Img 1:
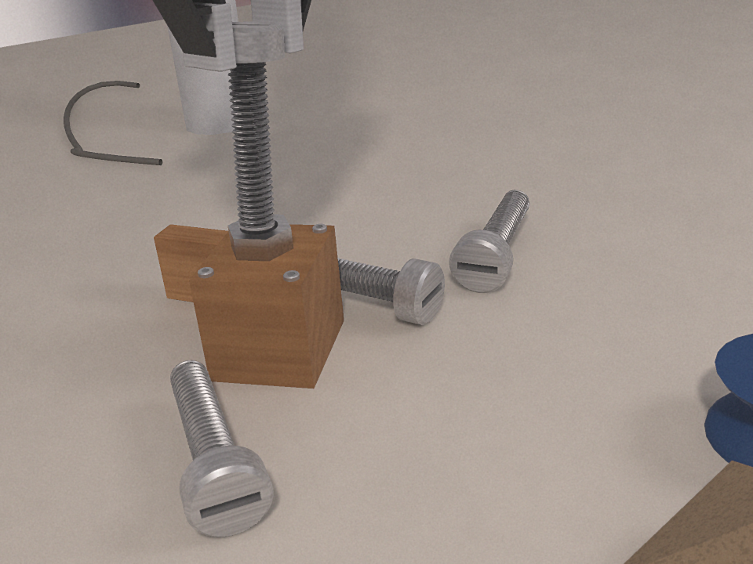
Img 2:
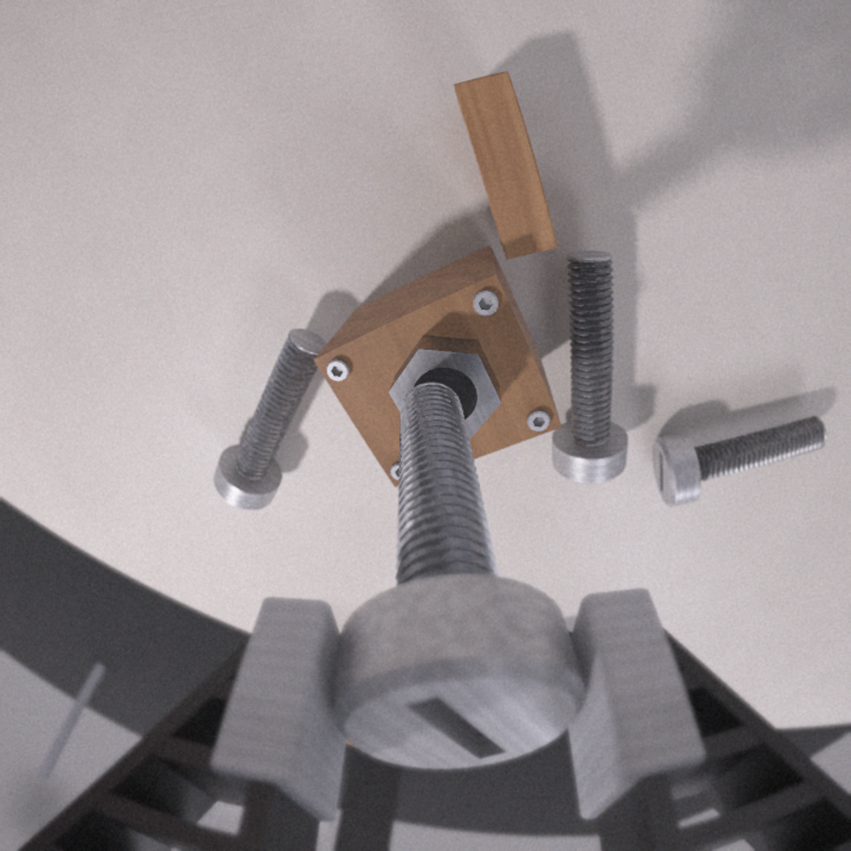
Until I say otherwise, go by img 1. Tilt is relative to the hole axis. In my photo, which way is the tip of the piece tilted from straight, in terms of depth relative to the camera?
Toward the camera

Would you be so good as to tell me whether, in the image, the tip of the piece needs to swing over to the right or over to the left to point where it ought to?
It needs to swing 5° over to the right.

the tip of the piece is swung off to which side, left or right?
left

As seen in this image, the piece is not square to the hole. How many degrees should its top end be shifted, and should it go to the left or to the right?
5 degrees, to the left

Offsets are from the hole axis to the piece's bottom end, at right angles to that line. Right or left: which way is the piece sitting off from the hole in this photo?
left

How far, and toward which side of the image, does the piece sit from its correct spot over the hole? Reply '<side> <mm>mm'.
left 0.9mm

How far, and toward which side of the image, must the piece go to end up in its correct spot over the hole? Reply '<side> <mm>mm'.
right 0.9mm

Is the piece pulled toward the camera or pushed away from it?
pulled
